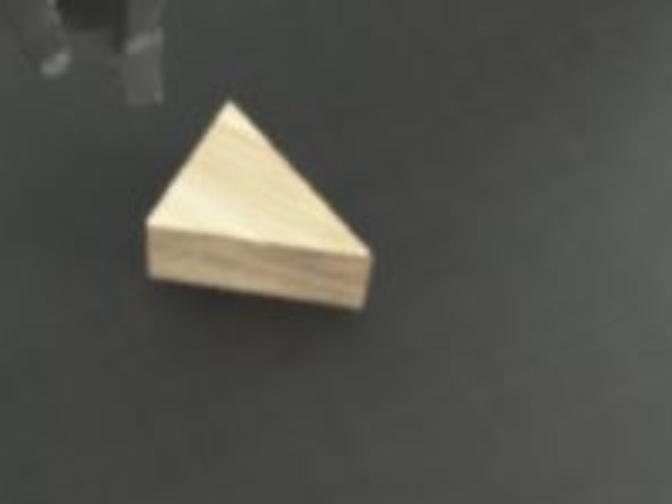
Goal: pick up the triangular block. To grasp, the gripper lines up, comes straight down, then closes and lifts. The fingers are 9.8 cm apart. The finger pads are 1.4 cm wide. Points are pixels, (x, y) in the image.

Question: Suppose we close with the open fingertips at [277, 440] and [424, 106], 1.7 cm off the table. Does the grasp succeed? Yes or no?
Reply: Yes
